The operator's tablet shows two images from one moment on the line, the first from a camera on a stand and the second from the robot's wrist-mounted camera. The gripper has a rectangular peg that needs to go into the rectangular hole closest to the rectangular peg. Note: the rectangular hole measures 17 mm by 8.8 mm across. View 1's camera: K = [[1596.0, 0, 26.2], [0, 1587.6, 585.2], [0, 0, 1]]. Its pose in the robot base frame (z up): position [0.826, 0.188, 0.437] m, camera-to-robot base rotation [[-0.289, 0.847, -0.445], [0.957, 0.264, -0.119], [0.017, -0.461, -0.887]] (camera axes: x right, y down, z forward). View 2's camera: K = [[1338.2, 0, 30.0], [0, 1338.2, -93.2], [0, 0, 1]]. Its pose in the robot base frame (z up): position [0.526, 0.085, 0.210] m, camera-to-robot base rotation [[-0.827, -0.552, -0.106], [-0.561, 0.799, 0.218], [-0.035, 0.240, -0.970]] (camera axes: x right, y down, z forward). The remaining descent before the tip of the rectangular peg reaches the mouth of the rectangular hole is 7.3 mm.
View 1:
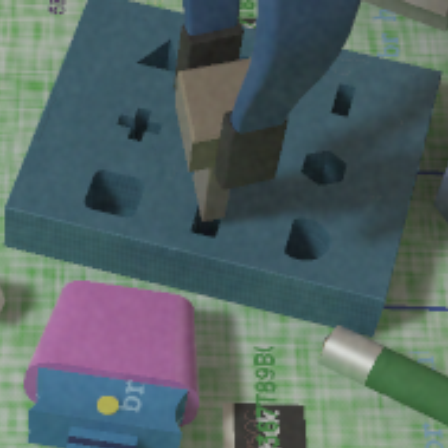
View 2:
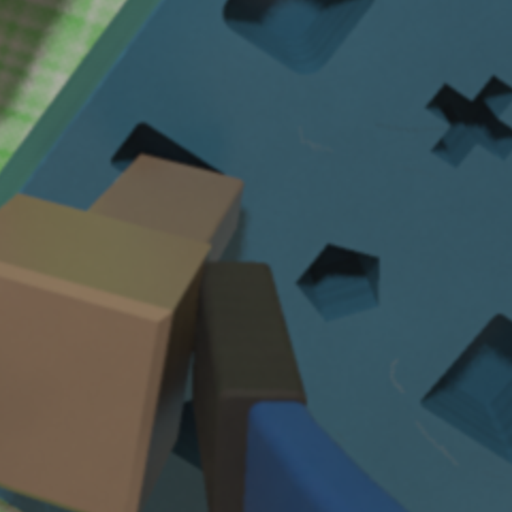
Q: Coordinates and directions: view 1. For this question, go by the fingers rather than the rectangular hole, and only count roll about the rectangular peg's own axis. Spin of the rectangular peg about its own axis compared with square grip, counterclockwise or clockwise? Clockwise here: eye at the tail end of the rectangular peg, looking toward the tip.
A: clockwise
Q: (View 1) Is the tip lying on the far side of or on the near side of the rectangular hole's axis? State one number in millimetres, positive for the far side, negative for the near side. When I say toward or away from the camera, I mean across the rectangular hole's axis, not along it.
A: +2
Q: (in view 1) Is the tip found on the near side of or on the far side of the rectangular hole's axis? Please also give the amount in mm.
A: 2 mm to the far side
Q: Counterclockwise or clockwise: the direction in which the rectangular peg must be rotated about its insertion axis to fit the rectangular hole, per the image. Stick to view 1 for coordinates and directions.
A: clockwise
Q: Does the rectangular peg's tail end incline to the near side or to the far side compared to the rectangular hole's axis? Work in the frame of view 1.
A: near side
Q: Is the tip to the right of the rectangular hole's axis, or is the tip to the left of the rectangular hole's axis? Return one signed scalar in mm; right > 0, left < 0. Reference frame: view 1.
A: -1
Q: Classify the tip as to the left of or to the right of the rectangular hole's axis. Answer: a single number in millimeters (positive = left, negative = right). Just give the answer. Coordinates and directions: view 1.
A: +1
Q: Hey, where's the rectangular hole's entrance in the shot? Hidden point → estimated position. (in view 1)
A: [208, 216]
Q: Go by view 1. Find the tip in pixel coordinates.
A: [209, 197]
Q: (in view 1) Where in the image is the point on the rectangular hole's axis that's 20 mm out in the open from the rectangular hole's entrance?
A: [215, 175]
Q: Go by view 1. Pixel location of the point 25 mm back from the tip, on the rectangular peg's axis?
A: [213, 165]
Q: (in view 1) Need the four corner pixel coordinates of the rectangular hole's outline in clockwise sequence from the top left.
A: [202, 194], [227, 200], [215, 238], [189, 232]
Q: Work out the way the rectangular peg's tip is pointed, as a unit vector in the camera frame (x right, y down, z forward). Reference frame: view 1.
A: [0.05, 0.16, 0.99]
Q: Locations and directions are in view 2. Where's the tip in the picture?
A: [186, 192]
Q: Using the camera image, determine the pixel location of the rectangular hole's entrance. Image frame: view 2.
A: [169, 170]
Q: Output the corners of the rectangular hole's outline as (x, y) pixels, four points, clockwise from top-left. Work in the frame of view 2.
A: [140, 119], [231, 178], [197, 221], [107, 163]
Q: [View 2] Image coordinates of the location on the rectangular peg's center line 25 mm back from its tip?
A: [148, 244]
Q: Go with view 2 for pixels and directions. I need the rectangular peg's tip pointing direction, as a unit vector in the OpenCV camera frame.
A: [0.31, -0.07, 0.95]
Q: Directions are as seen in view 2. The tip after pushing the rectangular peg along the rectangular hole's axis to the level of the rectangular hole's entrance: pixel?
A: [183, 171]
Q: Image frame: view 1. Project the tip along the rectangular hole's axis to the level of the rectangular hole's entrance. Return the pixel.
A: [206, 211]
